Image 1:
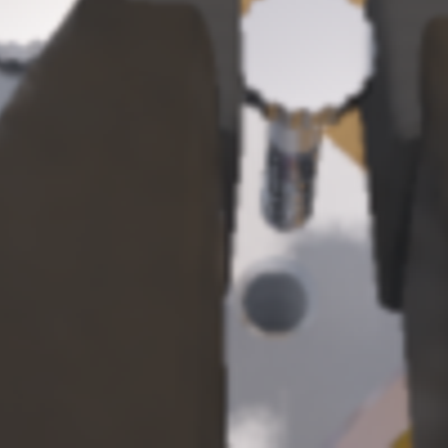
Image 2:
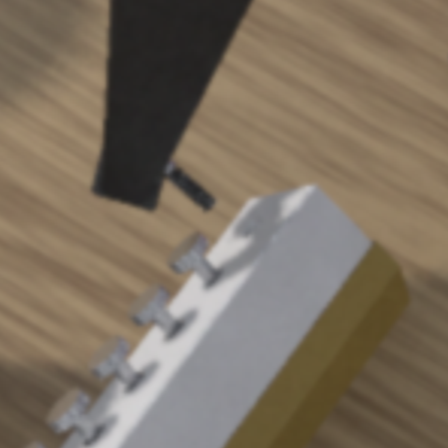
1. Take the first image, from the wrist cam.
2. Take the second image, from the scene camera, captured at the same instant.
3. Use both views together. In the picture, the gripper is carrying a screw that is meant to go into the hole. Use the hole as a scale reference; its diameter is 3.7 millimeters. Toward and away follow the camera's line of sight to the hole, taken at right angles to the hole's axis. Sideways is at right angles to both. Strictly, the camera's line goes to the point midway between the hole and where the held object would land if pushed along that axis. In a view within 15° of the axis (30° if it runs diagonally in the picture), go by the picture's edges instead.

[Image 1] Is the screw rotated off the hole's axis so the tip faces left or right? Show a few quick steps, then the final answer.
Tip at (286, 209)
10 mm back along its center line: (296, 116)
If it were straight, that would be at (302, 127)
The difference has a component of 7.3 px left
At about 19.26 px/mm, that's 7.3 / 19.26 = 0.4 mm
Its back end leans asin(0.4 / 10) = 2° that way, so its tip points right
=> Right
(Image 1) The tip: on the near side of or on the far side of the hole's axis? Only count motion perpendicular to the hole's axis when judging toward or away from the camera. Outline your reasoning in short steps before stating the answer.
Image 1: tip at (286, 209), hole at (276, 297)
Image 2: tip at (210, 206), hole at (250, 227)
Let g be the gap along the axis, d the offset away from image 1's camera, and s the offset to the right in image 1
s ≈ -0.4 mm
In image 1 it looks 4.6 mm out along the axis: 0.38 g + 0.92 d = 4.6
In image 2 it looks 6.6 mm out along the axis: 0.96 g + 0.15 d + 0.24 s = 6.6
Solving: g = 6.6 mm, d = 2.3 mm
=> Far side
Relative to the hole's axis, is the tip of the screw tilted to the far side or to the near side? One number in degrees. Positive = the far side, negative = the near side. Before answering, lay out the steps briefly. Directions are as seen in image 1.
If it were straight, the screw would be seen about 24° from end-on
It's seen about 27° from end-on
Its back end leans 27 - 24 = 3° to the far side, so its tip points to the near side
=> -3
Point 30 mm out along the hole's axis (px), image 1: (327, 46)
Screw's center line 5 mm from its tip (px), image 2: (186, 185)
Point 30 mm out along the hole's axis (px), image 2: (114, 89)
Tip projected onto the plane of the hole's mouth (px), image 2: (240, 236)
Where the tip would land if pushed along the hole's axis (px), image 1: (276, 258)
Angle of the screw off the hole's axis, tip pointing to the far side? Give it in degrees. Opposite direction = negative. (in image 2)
0
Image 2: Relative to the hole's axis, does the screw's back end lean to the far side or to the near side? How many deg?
0°
